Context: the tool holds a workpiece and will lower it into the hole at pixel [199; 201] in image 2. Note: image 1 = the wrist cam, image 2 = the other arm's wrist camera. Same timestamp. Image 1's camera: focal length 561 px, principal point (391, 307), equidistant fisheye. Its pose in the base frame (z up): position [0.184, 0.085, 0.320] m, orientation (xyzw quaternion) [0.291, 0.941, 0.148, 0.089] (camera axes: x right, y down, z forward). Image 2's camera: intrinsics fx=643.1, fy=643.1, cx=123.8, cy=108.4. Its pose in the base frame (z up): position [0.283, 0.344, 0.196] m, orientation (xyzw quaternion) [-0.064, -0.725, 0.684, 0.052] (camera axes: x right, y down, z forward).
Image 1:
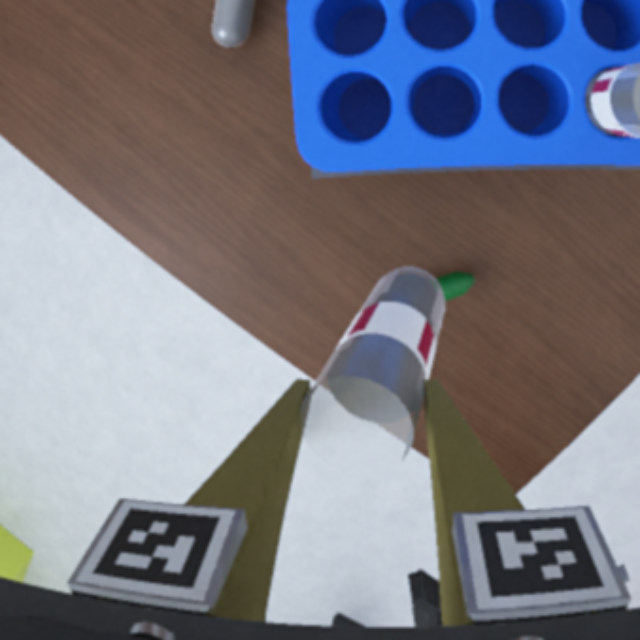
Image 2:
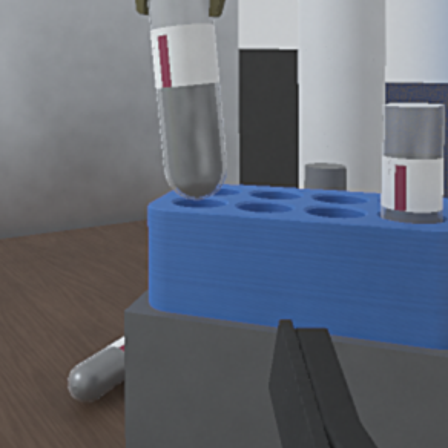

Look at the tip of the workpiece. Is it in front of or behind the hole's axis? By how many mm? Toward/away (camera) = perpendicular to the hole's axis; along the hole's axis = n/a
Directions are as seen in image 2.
61.8 mm in front
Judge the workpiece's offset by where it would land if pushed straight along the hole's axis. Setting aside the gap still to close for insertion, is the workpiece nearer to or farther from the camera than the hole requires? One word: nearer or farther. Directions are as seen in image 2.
nearer
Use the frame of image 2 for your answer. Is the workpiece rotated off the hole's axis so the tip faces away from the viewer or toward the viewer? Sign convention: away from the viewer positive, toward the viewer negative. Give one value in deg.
-1
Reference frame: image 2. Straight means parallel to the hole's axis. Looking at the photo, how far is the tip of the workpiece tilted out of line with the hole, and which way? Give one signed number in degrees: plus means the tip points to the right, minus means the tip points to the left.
5°
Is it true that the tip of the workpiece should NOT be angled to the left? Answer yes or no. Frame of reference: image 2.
no
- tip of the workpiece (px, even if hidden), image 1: (412, 292)
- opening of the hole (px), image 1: (355, 106)
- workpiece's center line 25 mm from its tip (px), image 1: (400, 321)
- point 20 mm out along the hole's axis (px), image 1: (345, 105)
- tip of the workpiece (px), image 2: (198, 198)
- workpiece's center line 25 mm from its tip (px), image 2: (191, 128)
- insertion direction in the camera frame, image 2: [0.01, 1.00, 0.06]
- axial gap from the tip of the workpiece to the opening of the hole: 13.7 mm
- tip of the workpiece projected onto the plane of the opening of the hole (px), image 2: (198, 237)
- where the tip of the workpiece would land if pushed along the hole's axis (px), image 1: (414, 280)
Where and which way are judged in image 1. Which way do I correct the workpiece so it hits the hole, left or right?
left
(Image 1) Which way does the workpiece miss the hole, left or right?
right
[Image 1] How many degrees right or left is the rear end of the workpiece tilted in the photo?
5° left.
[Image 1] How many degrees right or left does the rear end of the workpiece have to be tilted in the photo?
5° right.
